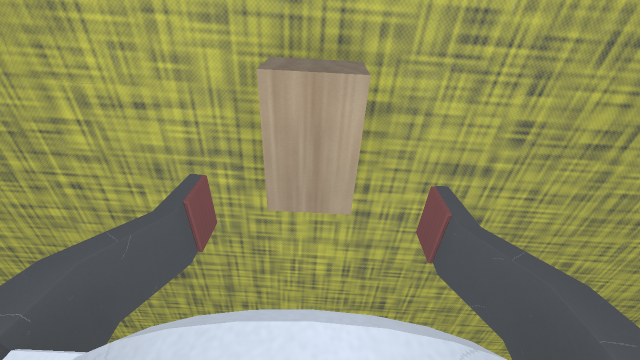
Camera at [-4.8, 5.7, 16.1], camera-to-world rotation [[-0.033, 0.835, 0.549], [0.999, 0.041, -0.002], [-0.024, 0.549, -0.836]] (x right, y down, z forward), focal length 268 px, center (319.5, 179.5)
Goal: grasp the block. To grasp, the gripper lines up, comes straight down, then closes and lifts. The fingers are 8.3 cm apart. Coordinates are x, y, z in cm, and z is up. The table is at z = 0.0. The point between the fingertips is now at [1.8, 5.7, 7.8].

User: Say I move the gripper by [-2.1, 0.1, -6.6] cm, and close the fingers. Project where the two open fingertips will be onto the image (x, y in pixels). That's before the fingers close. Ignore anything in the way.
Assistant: [250, 97] and [399, 104]

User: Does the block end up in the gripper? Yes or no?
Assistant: Yes

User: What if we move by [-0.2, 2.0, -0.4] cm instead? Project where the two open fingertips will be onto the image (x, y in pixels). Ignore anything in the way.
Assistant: [266, 190] and [471, 200]

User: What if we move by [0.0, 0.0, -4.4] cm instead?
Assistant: [242, 149] and [397, 156]

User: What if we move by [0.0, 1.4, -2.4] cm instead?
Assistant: [260, 170] and [436, 178]
